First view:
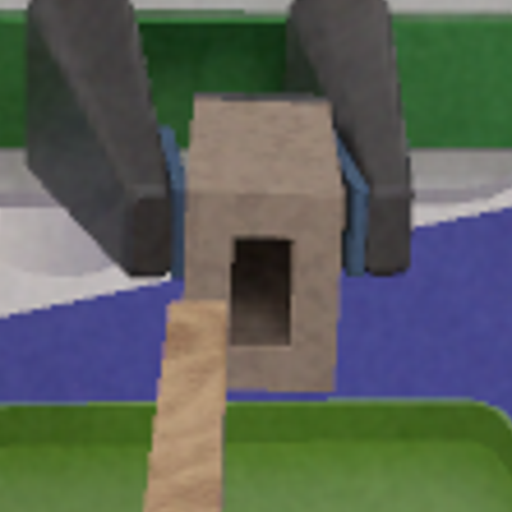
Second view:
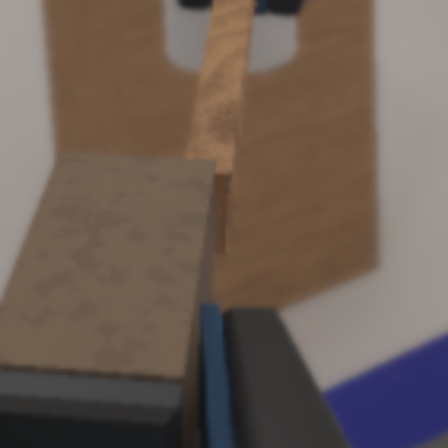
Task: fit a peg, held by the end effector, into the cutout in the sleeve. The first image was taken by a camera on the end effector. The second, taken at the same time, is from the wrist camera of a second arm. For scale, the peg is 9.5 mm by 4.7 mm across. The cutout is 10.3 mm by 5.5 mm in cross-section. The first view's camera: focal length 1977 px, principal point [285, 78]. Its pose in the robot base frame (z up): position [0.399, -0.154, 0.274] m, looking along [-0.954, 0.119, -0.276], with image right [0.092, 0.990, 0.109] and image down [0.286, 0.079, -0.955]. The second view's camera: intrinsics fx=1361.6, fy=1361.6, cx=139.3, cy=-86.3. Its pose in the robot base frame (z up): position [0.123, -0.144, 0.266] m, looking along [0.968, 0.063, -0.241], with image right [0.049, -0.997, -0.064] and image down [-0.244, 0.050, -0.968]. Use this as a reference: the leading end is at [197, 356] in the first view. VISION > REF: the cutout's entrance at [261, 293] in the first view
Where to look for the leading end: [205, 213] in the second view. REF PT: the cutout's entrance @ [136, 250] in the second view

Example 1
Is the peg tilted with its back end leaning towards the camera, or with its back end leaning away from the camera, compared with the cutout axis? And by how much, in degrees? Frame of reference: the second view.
4° towards
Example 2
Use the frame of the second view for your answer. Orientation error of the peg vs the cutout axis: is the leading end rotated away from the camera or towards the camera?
Away
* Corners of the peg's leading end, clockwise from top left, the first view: [169, 302], [225, 302], [225, 409], [169, 409]
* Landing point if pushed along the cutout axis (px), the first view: [200, 310]
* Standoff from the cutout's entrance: 10.7 mm
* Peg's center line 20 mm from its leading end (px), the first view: [191, 441]
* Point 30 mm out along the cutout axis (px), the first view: [265, 433]
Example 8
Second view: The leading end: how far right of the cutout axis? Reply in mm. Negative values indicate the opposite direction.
5.7
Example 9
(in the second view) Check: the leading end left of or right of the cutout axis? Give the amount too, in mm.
5.7 mm right
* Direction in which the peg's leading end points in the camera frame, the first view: [-0.02, -0.18, 0.98]
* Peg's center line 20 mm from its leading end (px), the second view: [219, 115]
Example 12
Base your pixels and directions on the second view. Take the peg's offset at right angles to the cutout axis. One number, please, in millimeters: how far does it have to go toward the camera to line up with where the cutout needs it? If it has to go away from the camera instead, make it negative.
+0.9 mm
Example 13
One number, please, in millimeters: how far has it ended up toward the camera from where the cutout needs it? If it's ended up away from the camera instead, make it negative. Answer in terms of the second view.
-0.9 mm
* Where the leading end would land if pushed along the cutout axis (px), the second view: [196, 271]
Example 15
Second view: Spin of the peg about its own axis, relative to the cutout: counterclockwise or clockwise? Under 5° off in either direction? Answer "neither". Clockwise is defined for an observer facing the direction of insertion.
neither
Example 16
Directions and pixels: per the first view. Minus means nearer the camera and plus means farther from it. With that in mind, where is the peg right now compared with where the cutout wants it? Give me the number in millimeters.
+1.7 mm
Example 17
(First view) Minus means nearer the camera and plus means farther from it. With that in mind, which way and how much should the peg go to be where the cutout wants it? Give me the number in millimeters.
-1.7 mm
